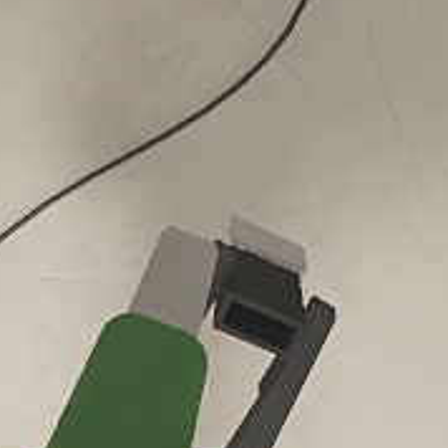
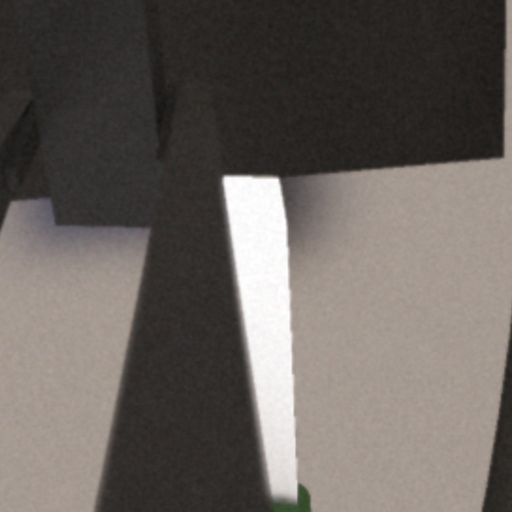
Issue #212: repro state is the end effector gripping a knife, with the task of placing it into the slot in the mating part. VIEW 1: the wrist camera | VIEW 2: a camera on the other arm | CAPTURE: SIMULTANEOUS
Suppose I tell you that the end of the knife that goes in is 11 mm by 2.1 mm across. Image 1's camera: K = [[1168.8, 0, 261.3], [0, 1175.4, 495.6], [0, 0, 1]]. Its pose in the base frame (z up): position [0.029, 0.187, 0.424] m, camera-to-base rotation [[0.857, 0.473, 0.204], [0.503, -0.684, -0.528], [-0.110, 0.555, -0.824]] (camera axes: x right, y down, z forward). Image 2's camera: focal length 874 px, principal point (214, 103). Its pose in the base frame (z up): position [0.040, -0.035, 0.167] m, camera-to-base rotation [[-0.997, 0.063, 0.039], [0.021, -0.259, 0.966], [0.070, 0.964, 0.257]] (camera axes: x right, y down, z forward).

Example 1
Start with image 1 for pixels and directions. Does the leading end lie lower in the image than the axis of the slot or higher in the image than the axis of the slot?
higher

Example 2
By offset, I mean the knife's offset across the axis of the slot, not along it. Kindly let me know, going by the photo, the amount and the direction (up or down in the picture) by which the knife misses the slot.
Up, 18 mm

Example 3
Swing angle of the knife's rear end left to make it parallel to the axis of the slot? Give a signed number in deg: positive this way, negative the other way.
-1.9

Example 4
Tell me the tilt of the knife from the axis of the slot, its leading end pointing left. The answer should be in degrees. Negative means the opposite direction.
-1.9

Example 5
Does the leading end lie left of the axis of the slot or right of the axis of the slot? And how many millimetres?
13 mm left

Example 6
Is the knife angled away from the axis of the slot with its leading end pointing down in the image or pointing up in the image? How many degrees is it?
2.6° up

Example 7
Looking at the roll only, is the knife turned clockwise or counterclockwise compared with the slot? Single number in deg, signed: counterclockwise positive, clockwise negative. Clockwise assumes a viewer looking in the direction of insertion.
+1.9
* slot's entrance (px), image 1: (259, 326)
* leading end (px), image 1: (191, 236)
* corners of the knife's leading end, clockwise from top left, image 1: (170, 224), (215, 243), (213, 248), (168, 229)
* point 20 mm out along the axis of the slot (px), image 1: (259, 356)
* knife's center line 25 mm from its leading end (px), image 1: (180, 272)
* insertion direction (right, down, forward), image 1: [0.00, -0.40, 0.92]
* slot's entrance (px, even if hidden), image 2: (117, 211)
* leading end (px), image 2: (249, 176)
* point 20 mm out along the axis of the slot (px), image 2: (132, 315)
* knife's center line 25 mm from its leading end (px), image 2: (257, 306)
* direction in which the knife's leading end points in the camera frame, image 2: [-0.07, -0.91, -0.40]
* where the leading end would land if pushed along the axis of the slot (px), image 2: (249, 174)
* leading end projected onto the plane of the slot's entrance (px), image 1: (192, 236)
